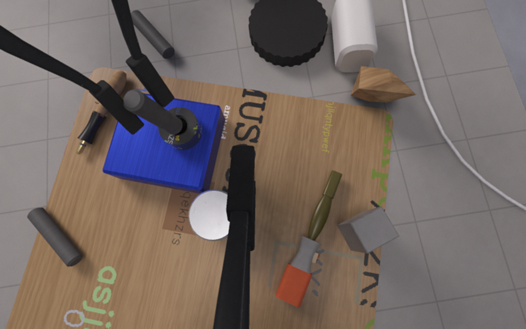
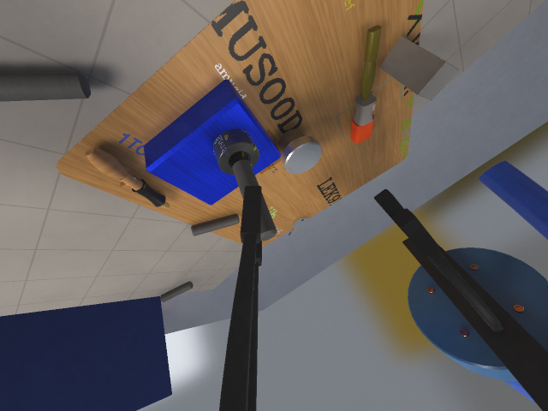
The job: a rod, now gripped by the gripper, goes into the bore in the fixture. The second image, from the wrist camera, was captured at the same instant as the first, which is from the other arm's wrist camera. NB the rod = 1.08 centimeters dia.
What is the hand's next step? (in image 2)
Tilt the rod's back end 3.4° to the right and 6.7° nearer to the camera, pivoting on its tip. Move the rod 1.6 mm nearer to the camera. Then slide it straight in.

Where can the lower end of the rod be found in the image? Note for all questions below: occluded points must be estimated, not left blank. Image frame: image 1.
(174, 126)

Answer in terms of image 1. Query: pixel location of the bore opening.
(177, 125)

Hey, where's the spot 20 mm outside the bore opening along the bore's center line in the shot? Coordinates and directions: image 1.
(166, 113)

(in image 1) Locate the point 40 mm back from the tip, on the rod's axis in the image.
(140, 104)

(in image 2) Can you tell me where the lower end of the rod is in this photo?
(240, 164)

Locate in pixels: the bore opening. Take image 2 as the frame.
(239, 160)

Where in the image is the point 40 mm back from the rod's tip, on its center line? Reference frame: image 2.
(263, 224)

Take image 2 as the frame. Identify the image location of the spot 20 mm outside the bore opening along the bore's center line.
(250, 184)

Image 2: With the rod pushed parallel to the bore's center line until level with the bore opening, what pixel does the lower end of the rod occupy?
(239, 162)

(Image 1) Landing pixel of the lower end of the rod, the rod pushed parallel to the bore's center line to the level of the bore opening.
(175, 127)

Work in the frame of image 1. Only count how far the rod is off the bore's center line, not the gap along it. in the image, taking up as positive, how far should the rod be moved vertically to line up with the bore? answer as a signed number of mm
+1.2 mm

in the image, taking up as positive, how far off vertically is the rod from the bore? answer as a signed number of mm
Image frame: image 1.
-1.2 mm

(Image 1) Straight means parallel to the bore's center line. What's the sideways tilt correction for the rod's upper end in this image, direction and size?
Right, 6.0°
